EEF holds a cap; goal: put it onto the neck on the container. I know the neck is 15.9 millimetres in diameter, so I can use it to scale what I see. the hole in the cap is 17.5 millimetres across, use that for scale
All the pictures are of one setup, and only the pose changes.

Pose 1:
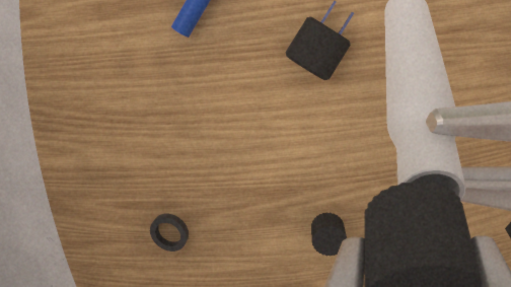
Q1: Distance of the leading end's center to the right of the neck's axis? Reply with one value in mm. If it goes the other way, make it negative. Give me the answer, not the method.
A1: -5
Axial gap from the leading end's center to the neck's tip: 6 mm

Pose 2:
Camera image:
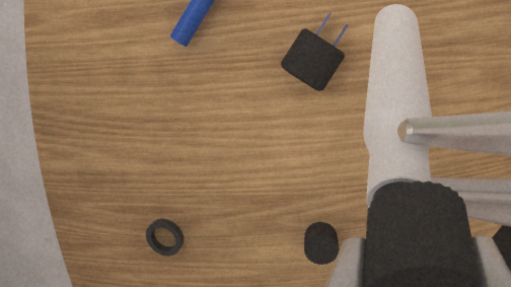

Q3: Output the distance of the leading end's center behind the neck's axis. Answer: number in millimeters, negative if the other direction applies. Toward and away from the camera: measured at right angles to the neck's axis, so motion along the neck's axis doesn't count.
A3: -2

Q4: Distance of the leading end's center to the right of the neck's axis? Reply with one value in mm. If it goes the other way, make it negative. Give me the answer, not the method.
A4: 4

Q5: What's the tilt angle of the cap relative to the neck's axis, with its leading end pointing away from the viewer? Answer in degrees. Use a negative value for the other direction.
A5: -2
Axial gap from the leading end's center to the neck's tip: 7 mm

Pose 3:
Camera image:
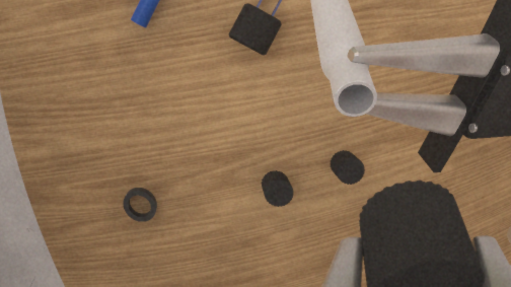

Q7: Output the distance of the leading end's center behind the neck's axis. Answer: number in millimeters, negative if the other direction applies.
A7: -12

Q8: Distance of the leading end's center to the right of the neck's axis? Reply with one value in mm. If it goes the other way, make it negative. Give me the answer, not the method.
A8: 4

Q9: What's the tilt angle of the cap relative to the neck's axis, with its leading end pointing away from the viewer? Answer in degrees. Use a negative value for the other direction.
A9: 4
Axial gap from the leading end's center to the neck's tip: 67 mm

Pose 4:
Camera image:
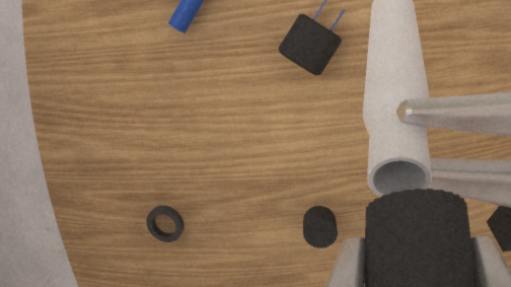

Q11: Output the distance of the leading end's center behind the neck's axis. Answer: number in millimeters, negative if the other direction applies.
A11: -3

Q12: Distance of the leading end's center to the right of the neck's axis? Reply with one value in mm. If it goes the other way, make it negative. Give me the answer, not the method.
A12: 3

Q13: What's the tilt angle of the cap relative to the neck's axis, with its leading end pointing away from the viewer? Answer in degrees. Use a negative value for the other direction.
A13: -18
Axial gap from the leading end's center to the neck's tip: 13 mm

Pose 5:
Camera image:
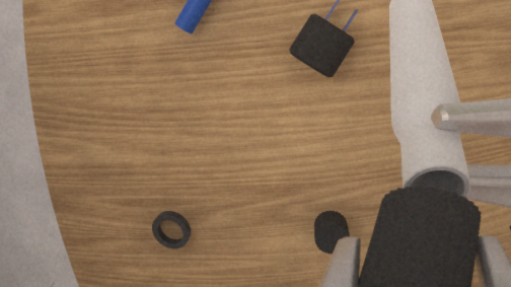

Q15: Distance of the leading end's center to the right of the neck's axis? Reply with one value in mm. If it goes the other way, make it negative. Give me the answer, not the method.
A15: -2

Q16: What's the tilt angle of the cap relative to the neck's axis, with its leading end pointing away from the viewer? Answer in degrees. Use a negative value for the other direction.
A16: -14
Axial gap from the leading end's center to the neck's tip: 7 mm
